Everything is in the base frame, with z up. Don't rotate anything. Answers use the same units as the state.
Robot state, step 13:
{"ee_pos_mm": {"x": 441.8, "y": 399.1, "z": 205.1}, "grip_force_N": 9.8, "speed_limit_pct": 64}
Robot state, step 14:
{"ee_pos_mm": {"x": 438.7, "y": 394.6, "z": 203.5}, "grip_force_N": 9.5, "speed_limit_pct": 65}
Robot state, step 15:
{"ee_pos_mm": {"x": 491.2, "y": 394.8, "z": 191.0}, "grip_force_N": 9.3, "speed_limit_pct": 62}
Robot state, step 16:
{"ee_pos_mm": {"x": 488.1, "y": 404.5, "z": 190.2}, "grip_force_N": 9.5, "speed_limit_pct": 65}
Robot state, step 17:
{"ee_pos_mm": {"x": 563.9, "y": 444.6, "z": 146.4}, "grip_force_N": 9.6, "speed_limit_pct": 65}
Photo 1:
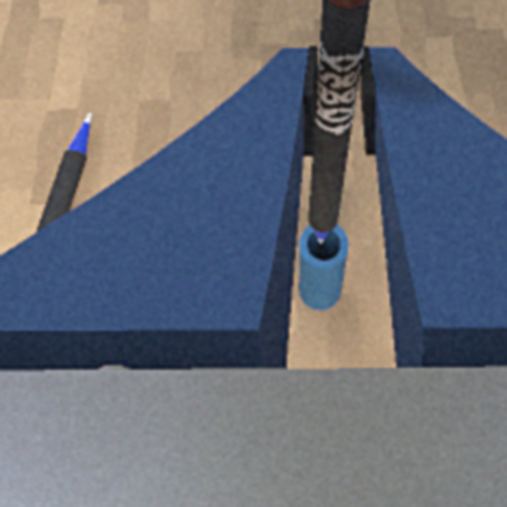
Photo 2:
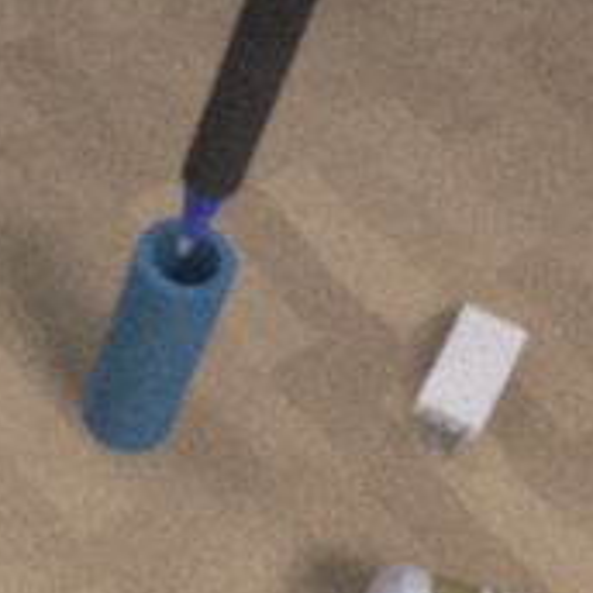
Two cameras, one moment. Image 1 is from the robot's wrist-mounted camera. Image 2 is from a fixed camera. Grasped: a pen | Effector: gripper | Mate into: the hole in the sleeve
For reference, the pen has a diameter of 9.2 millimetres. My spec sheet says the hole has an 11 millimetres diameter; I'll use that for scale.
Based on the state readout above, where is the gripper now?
{"x": 563.9, "y": 444.6, "z": 146.4}
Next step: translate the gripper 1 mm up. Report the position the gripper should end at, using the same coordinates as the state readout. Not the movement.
{"x": 563.9, "y": 444.6, "z": 147.4}
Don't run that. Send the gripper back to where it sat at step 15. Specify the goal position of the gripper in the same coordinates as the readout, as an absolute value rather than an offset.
{"x": 491.2, "y": 394.8, "z": 191.0}
